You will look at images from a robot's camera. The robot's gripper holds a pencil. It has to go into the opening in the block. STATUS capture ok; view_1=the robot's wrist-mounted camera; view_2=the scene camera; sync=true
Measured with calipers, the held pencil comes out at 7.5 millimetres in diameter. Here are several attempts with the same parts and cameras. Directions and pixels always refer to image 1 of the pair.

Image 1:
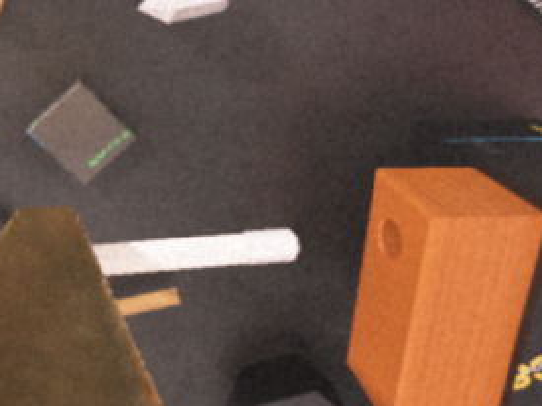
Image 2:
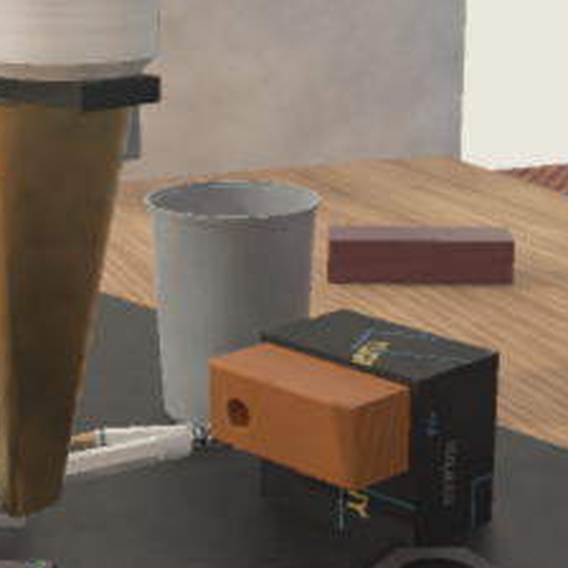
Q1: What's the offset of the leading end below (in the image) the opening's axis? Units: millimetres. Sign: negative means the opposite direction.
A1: 1
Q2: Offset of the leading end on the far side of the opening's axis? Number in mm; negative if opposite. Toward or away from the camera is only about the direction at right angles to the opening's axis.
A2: 3
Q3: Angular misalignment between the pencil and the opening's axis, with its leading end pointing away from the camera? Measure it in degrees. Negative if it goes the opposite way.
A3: 4.6
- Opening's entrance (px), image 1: [390, 239]

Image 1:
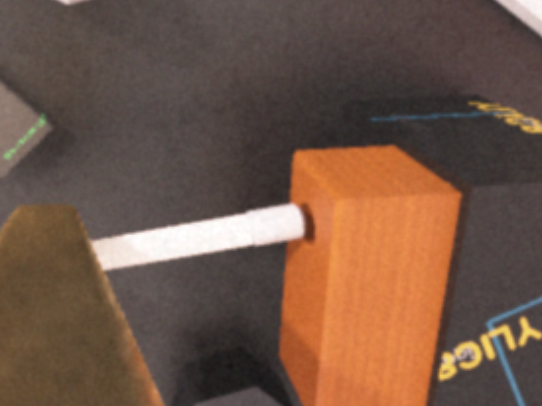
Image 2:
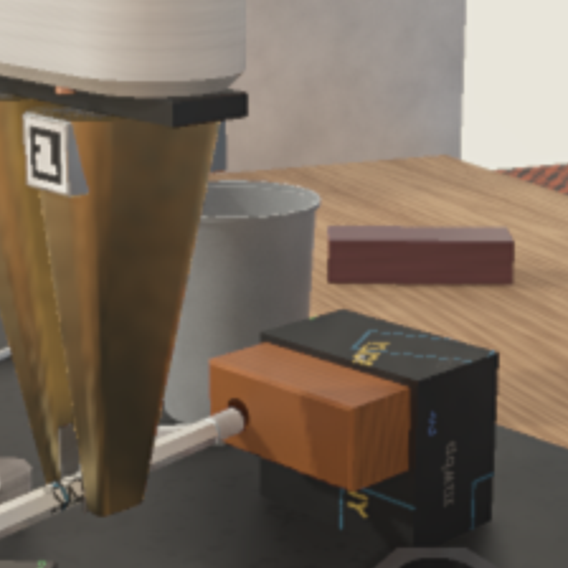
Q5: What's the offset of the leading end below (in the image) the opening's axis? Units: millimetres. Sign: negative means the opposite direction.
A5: -1
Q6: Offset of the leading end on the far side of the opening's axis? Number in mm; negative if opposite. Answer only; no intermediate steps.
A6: 1
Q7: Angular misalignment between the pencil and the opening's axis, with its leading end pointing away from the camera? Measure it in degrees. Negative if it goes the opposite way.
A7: -3.7
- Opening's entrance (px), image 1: [306, 224]

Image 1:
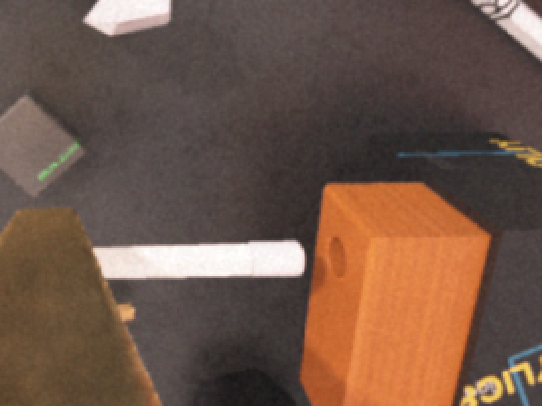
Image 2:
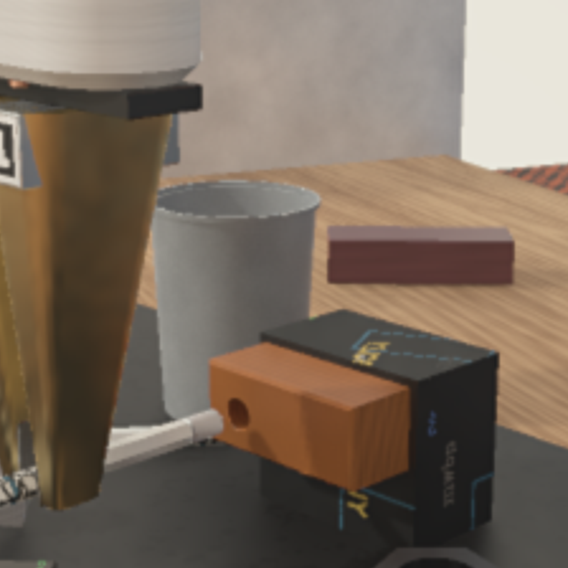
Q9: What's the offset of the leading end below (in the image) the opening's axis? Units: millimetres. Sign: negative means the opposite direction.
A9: 0
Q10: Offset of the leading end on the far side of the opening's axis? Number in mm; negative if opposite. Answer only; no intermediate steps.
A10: 0
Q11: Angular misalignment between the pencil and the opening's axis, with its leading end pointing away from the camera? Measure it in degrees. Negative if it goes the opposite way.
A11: 0.0
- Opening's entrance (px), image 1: [335, 257]

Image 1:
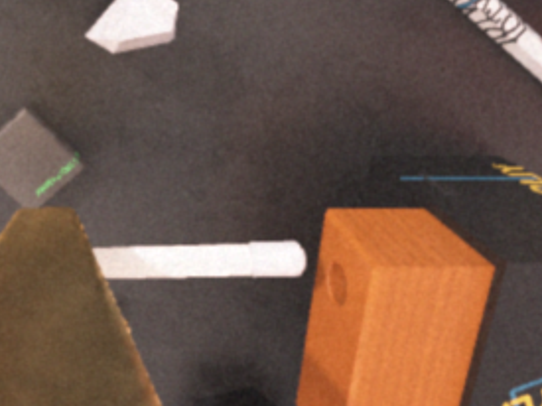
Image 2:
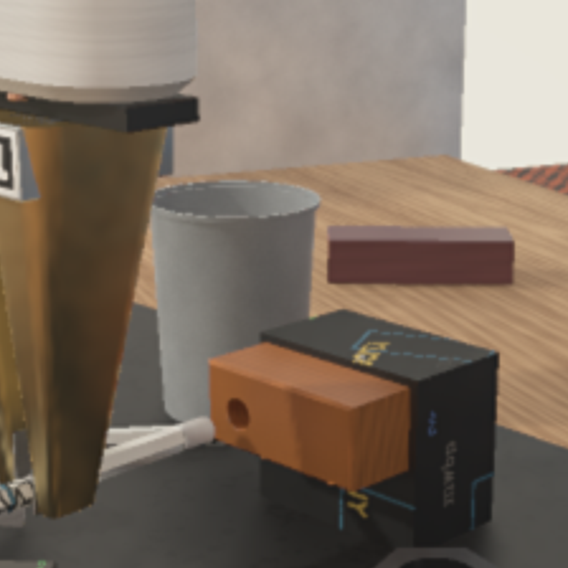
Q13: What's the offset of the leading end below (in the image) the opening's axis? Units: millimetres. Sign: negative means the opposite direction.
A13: -6
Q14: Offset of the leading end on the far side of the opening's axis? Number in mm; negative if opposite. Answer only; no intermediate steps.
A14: 0
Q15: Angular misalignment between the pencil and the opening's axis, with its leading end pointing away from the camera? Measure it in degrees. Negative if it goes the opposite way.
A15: -0.7
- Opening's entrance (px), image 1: [336, 283]

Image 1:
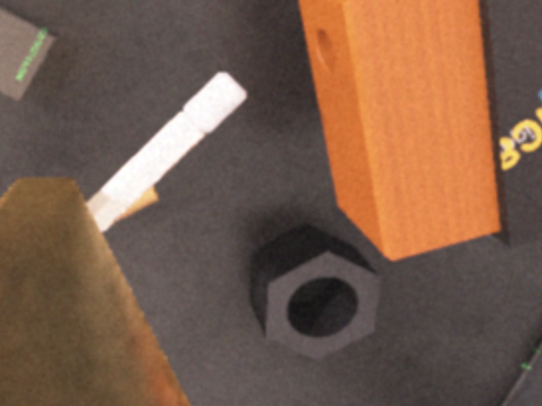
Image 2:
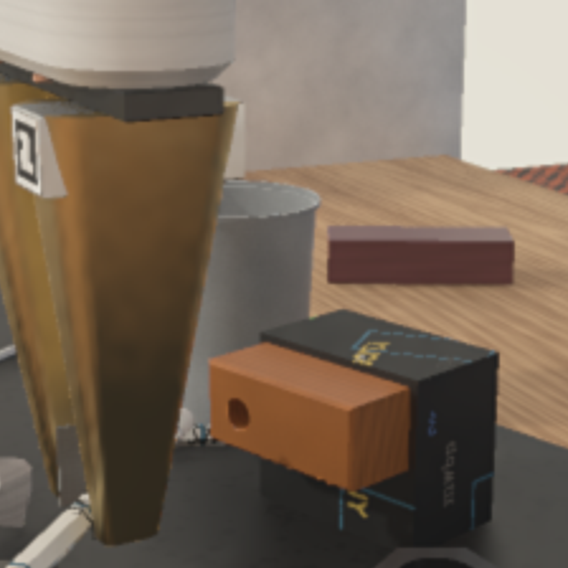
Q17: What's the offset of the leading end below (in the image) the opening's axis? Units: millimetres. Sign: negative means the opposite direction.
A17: 1
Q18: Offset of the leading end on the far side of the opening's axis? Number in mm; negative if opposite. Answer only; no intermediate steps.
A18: -4
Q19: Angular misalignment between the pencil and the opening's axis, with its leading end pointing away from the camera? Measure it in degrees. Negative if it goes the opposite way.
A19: -10.0
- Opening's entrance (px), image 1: [325, 50]
